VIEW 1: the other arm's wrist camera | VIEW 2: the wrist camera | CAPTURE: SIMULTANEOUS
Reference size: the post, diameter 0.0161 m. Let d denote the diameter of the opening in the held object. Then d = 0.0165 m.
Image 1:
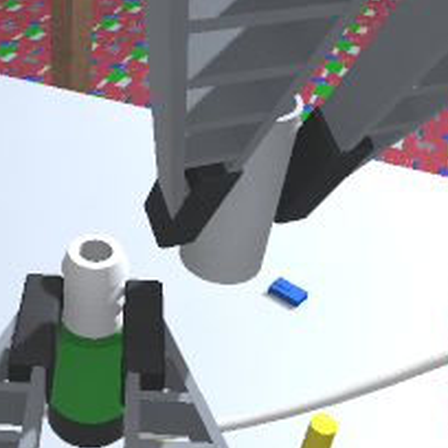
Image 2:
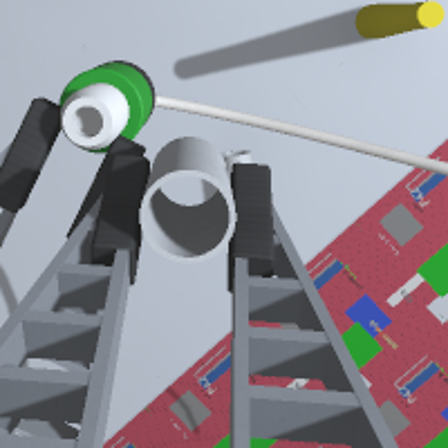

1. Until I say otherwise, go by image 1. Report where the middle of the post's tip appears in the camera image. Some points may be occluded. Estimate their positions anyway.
(95, 250)

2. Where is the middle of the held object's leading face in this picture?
(220, 257)

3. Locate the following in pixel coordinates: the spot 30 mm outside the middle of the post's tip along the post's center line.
(99, 138)

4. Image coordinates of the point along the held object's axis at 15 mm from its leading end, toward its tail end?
(231, 204)

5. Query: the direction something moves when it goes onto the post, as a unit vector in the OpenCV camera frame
[-0.03, 0.77, 0.64]

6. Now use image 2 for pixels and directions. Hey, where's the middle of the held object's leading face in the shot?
(189, 173)

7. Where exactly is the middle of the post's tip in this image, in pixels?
(87, 121)

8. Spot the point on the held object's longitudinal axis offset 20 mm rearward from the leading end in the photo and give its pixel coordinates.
(188, 192)

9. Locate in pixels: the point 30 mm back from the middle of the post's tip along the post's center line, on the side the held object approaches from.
(62, 141)

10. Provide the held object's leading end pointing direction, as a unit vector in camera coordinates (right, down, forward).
[0.02, -0.13, 0.99]

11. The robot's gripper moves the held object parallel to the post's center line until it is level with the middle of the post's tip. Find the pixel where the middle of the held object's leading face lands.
(189, 173)

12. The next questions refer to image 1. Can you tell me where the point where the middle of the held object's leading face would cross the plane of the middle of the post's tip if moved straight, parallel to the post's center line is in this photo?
(219, 259)

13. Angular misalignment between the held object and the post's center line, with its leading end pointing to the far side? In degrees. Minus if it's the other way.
-1
